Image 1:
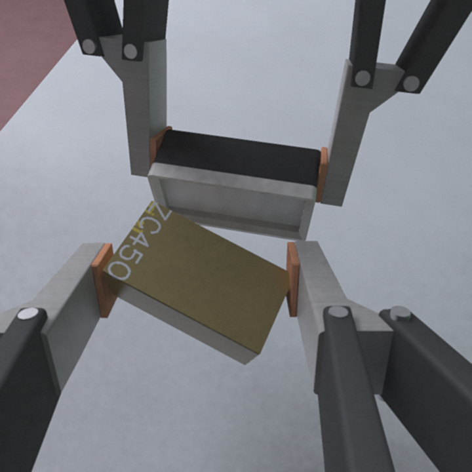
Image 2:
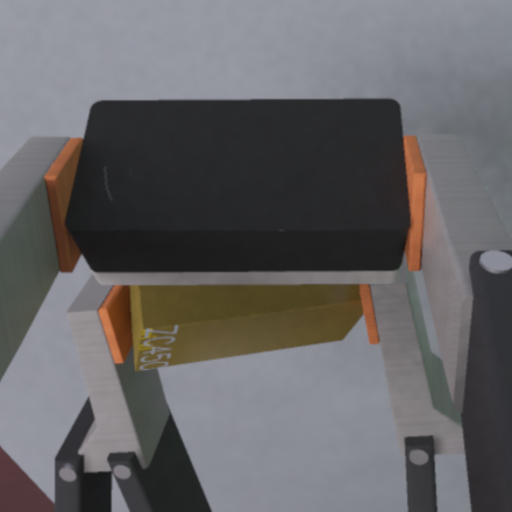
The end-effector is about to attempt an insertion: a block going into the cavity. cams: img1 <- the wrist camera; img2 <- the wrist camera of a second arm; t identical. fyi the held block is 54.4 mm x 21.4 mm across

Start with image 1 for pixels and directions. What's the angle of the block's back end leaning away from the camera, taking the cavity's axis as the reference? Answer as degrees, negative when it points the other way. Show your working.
If it were straight, the block would be seen about 62° from end-on
It's seen about 65° from end-on
Its back end leans 65 - 62 = 3° further from the camera, so its leading end points nearer to the camera
=> +3

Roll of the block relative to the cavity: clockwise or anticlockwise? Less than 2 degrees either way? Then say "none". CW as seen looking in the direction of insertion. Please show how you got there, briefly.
Across its leading end, its midline runs from (152,214) to (286,284)
Matched to the cavity, that would run from (153,222) to (289,278)
So it's rolled about 12° clockwise
=> Clockwise

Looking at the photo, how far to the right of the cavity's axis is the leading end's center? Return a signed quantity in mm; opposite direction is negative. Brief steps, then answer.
Leading end at (218,249), cavity at (230,210)
Gap along the axis ≈ 19.6 mm
Pushed straight in, it lands at (229,205)
Its miss has a component of 1.3 px to the left
Scale that way ≈ 2.59 px/mm
Offset = 1.3 / 2.59 = 0.5 mm
=> -0.5

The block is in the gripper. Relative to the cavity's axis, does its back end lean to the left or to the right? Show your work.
Leading end at (218,249)
20 mm back along its center line: (192,296)
If it were straight, that would be at (205,300)
The difference has a component of 14.0 px to the left
At about 2.98 px/mm, that's 14.0 / 2.98 = 4.7 mm
Its back end leans asin(4.7 / 20) = 14° that way, so its leading end points to the right
=> Left

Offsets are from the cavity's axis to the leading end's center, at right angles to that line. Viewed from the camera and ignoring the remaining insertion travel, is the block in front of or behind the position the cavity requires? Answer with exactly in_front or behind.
in_front

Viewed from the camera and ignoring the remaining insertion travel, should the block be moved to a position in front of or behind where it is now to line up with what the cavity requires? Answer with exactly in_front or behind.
behind

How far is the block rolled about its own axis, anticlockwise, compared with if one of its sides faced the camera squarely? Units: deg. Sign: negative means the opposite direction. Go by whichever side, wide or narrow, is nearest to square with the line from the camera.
+4

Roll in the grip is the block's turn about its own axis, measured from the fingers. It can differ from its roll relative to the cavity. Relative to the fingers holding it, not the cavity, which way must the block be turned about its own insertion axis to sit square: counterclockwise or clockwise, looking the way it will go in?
Counterclockwise
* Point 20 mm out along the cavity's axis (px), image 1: (218,254)
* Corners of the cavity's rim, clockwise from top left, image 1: (156,181), (305,203), (298,236), (166,215)
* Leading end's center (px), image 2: (256,270)
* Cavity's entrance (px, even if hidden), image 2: (251,220)
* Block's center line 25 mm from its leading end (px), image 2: (239,308)
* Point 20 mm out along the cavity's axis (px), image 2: (257,260)
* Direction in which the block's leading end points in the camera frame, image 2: [0.23, -0.59, -0.77]
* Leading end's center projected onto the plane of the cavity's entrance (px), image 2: (250,231)

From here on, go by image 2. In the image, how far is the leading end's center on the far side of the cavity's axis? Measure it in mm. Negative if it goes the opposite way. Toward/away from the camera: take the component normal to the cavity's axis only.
-2.8
